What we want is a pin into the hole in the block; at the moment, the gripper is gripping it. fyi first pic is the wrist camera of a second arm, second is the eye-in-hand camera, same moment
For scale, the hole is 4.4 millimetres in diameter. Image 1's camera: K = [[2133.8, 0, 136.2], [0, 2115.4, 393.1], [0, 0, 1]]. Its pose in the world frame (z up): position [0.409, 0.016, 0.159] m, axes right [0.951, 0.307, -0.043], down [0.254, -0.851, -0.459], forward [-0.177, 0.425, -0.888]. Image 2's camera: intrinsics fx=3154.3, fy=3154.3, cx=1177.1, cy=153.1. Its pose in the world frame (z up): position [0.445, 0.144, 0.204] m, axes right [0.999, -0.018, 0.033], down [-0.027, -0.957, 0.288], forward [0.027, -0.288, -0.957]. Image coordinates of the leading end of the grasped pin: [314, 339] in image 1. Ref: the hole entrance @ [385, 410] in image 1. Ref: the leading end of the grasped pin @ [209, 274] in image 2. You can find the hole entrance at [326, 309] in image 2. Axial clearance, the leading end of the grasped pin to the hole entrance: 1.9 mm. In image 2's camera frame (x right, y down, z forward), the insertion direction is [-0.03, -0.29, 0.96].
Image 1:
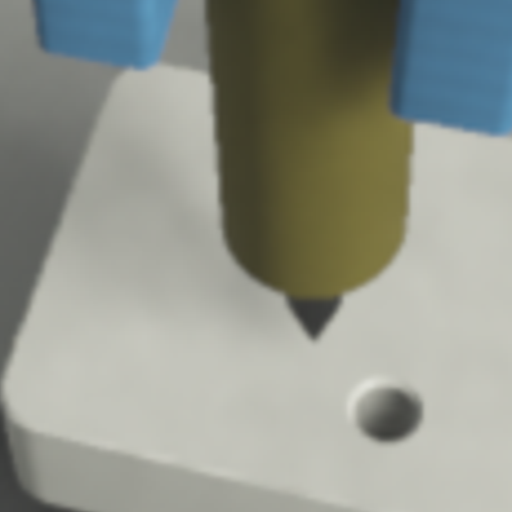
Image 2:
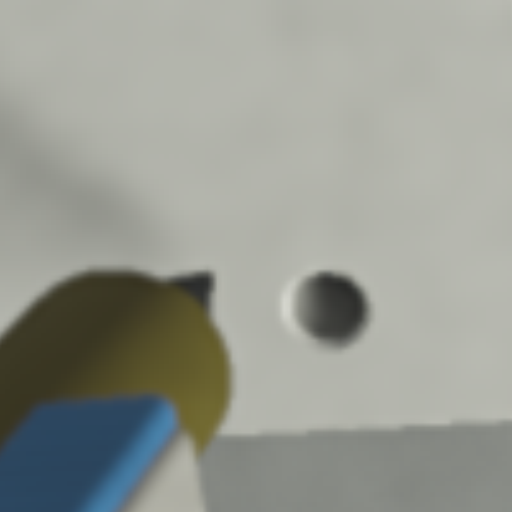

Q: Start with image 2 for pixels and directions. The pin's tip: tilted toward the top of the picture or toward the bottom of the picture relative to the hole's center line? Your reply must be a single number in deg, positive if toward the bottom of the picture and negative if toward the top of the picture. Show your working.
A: Tip at [209, 274]
10 mm back along its center line: [156, 334]
If it were straight, that would be at [161, 333]
The difference has a component of 0.9 px toward the bottom of the picture
At about 17.18 px/mm, that's 0.9 / 17.18 = 0.1 mm
Its tail end leans asin(0.1 / 10) = 1° that way, so its tip points toward the top of the picture
Answer: -1

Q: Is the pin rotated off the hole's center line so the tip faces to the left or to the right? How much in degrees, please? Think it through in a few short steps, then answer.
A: Tip at [209, 274]
10 mm back along its center line: [156, 334]
If it were straight, that would be at [161, 333]
The difference has a component of 5.7 px to the left
At about 18.35 px/mm, that's 5.7 / 18.35 = 0.3 mm
Its tail end leans asin(0.3 / 10) = 2° that way, so its tip points to the right
Answer: 2° right

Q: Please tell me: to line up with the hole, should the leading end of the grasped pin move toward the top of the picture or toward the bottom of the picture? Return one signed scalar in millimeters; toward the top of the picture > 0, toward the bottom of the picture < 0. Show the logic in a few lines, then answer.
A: Tip at [209, 274], hole at [326, 309]
Gap along the axis ≈ 1.9 mm
Pushed straight in, it lands at [217, 263]
Its miss has a component of 46.8 px toward the top of the picture
Scale that way ≈ 16.14 px/mm
Offset = 46.8 / 16.14 = 2.9 mm
Answer: -2.9
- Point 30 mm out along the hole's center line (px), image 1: [417, 173]
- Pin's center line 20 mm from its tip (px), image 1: [313, 182]
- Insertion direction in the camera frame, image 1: [0.04, 0.46, 0.89]
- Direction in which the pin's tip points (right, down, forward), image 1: [0.07, 0.46, 0.88]
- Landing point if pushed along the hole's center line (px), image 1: [313, 352]
